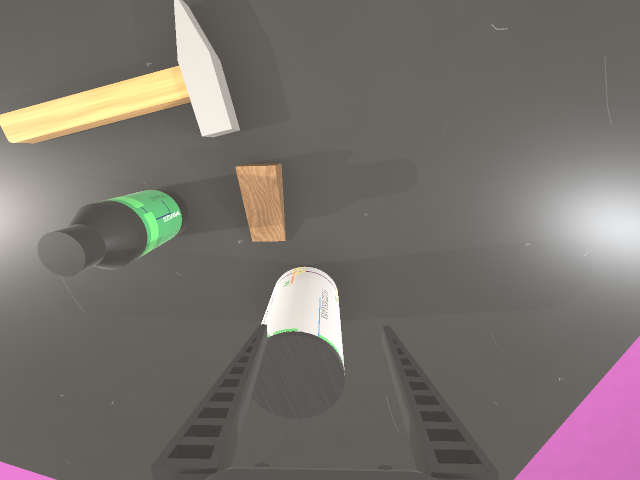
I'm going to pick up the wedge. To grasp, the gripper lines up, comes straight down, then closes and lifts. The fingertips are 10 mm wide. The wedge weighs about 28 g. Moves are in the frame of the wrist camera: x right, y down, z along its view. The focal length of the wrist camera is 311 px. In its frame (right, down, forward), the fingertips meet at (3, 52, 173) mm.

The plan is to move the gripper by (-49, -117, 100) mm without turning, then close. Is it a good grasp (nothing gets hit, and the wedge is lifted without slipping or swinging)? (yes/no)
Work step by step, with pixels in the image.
Open fingertips: (231, 165) and (303, 165)
Their height above the table: 11 mm
Way in: clear.
The fingers overlap it by 25 mm from their tips.
Width at the pads: 31 mm
Once gripped, the pads press on it head-on.
Weight: about 28 g
Center of mass: (263, 194), 25 mm horizontally from the middle of where it's gripped
The pads can hold that.
Answer: yes
